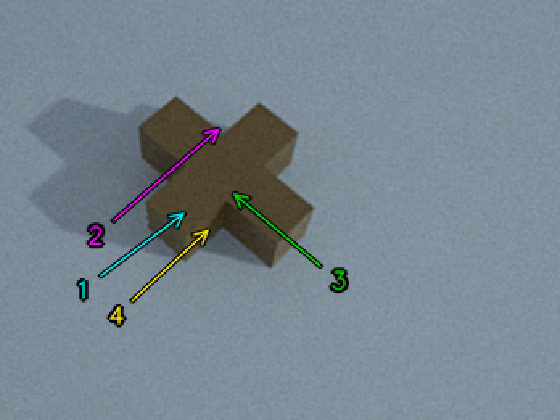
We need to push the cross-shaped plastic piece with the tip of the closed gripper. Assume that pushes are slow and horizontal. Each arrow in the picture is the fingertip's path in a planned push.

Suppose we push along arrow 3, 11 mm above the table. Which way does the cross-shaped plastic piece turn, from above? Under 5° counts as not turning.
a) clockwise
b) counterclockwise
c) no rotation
c
